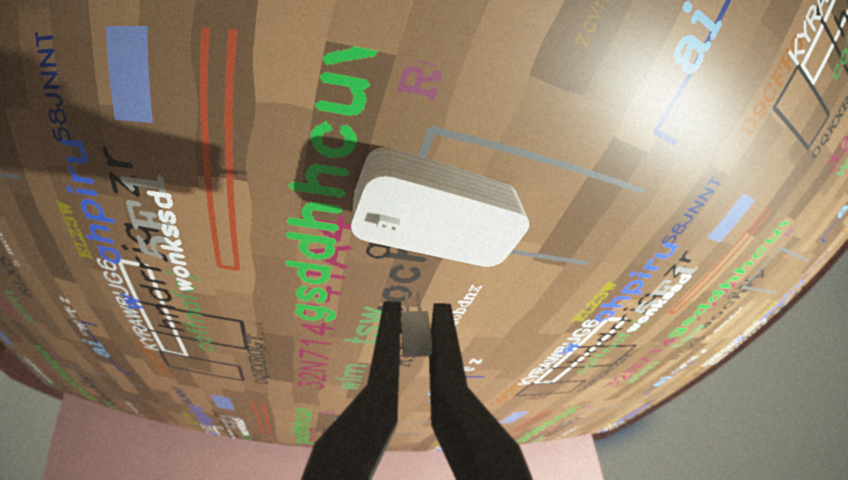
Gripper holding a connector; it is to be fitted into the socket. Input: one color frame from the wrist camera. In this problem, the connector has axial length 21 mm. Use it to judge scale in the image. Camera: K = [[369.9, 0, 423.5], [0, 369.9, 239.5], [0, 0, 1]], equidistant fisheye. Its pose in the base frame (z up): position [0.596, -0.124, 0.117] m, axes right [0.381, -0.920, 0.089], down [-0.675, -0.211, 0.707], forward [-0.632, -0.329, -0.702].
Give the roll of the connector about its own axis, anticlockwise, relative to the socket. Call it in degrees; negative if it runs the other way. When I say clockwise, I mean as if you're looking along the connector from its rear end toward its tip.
18.8
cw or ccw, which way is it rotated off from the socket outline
ccw
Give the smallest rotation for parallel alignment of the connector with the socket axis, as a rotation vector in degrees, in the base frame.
[0, 0, 0]
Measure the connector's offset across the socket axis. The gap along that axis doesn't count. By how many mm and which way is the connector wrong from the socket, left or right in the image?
6 mm right
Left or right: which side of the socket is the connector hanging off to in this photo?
right
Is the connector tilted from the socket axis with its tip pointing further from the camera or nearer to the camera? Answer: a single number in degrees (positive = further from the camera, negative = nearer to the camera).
0.0
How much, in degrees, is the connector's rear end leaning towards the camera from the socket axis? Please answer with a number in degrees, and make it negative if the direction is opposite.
0.0
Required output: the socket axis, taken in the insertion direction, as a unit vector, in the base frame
[0.00, 0.00, -1.00]
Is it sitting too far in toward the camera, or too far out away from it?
Too far out away from it
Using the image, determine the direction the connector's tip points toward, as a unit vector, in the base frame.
[0.00, 0.00, -1.00]
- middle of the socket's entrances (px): (388, 227)
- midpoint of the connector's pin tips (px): (412, 292)
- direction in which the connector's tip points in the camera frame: [-0.09, -0.71, 0.70]
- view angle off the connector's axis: 53.4°
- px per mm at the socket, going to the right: 2.8
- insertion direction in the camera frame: [-0.09, -0.71, 0.70]
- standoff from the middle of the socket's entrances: 27 mm
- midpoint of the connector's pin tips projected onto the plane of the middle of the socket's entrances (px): (407, 232)
